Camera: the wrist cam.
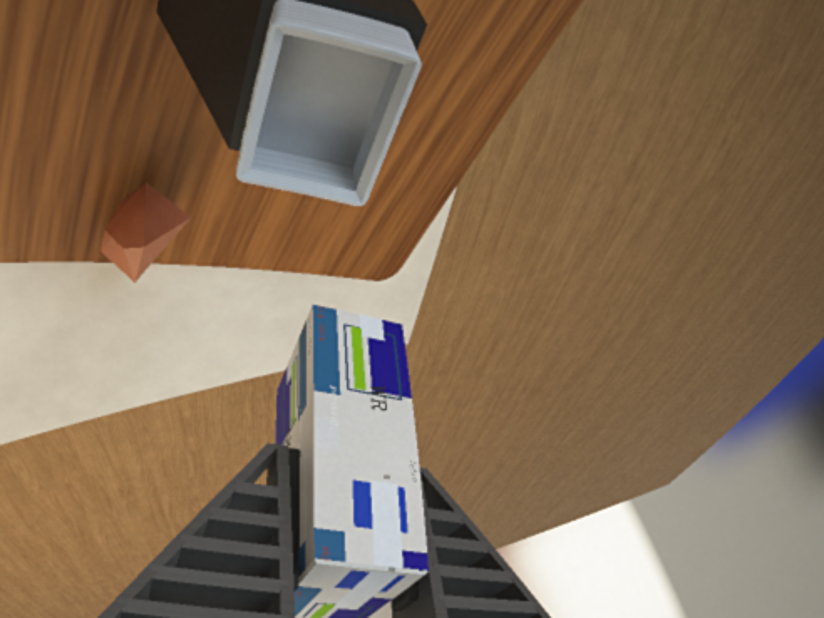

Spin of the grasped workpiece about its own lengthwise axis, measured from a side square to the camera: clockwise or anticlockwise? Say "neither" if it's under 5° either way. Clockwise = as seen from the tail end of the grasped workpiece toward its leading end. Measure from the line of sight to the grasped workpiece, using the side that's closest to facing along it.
clockwise
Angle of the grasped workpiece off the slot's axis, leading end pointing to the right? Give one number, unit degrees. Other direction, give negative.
-1
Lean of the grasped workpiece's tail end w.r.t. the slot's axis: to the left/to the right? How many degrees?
1° right
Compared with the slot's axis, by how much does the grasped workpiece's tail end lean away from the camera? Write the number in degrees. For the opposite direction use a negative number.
2
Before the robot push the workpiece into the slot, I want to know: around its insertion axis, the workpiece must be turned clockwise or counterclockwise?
Counterclockwise
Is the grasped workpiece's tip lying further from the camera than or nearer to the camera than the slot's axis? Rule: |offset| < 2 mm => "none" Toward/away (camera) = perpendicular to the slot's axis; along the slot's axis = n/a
further
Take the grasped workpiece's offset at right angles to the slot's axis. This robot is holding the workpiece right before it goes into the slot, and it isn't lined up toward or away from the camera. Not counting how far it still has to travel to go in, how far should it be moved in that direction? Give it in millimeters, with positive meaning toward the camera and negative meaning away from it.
+35.6 mm
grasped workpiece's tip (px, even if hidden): [335, 357]
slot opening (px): [323, 120]
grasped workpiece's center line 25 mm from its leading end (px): [339, 456]
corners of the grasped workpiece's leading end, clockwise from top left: [314, 304], [398, 323], [353, 400], [279, 387]
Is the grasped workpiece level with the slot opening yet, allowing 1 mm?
no
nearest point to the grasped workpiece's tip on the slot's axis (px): [325, 219]
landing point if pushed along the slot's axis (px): [332, 243]
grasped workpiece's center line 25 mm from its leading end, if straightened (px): [337, 454]
